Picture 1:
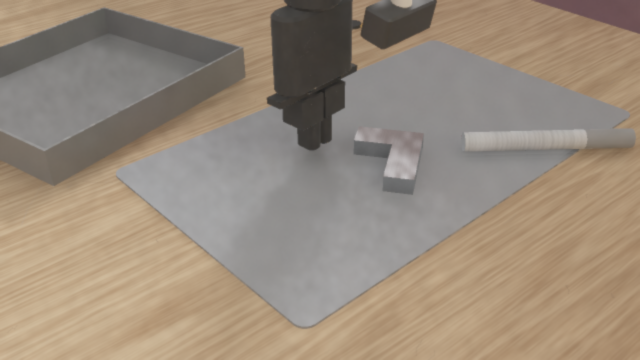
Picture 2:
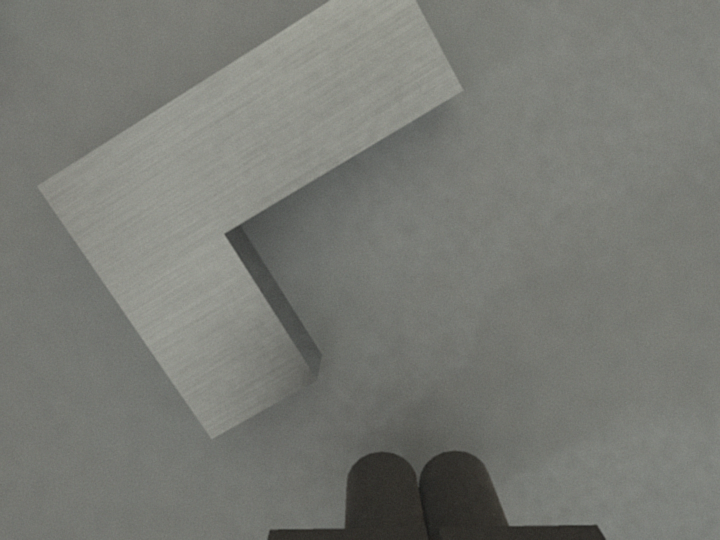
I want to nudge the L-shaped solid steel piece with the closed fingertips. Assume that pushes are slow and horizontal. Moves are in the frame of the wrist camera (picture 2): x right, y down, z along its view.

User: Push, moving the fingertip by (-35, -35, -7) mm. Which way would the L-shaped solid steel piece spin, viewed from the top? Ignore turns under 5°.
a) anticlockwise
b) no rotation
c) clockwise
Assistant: c

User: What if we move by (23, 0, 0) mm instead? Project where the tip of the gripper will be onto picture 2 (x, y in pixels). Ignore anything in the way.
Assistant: (532, 494)
